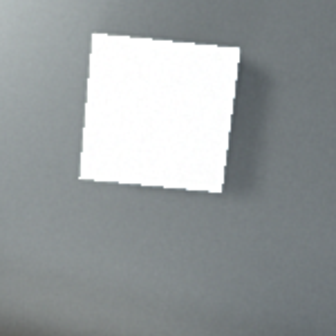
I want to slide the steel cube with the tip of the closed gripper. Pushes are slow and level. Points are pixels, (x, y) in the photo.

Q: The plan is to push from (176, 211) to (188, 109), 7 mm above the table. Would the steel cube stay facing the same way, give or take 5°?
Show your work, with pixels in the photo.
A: In the photo, it goes mostly up.
The center of mass is at (155, 107). Projected to the push's height, it's at (152, 103).
The push's line passes right of the center of mass.
Pushing up, right of the center of mass, turns it counterclockwise.
Answer: No.
